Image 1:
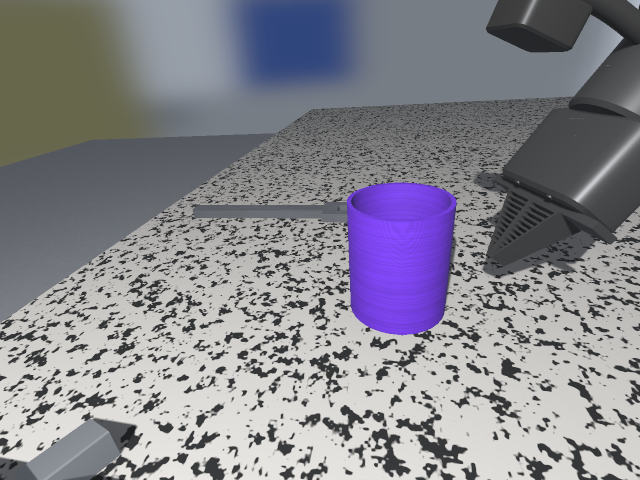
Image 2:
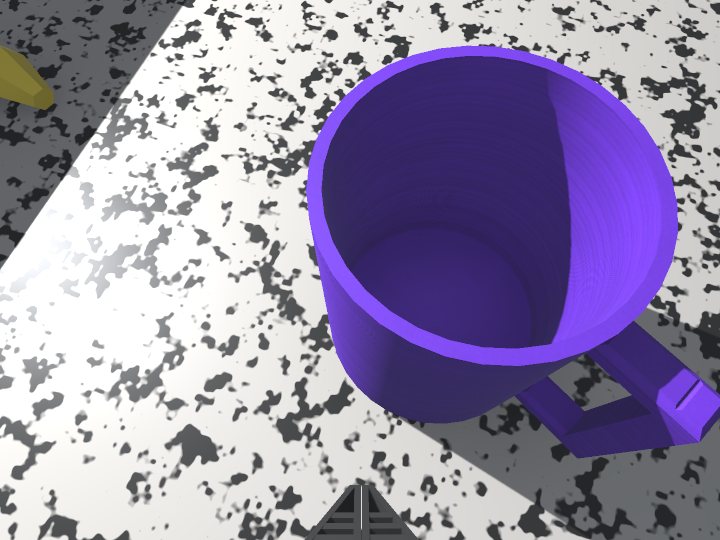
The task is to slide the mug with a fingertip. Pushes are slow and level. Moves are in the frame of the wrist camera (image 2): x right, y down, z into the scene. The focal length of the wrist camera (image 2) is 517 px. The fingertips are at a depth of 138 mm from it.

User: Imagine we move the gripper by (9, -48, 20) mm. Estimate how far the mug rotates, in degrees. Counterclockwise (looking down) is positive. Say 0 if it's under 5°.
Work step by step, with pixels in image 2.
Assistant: The push goes from (361, 511) to (390, 323).
In image 2, it goes mostly up.
The center of mass is at (463, 290). Projected to the push's height, it's at (467, 281).
The push's line passes left of the center of mass.
Pushing up, left of the center of mass, turns it clockwise.
Answer: -17

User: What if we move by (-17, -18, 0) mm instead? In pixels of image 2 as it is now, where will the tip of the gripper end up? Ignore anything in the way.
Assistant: (296, 445)
